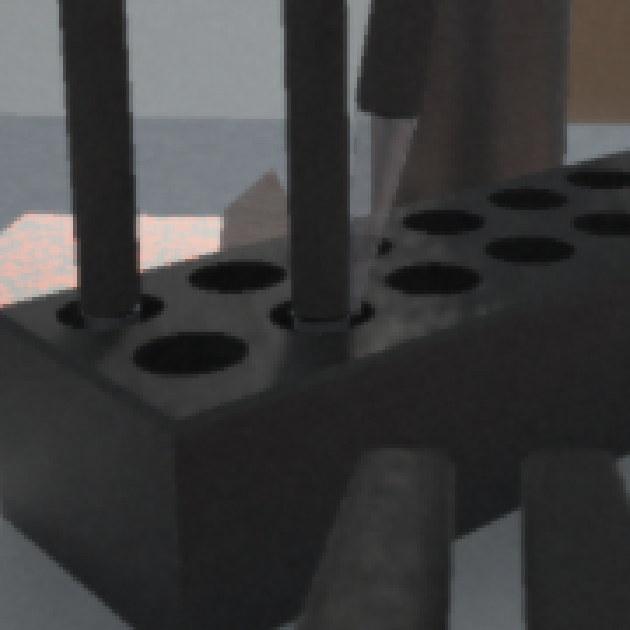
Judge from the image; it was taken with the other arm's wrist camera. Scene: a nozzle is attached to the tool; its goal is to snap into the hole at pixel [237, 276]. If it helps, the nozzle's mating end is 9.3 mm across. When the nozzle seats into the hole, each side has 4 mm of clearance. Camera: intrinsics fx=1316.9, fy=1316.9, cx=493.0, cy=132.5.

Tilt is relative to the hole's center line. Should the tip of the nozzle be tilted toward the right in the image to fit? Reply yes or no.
yes
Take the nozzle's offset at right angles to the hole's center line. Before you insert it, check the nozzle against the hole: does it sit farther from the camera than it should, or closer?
Closer
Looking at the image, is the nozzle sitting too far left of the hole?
No
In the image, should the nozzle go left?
Yes
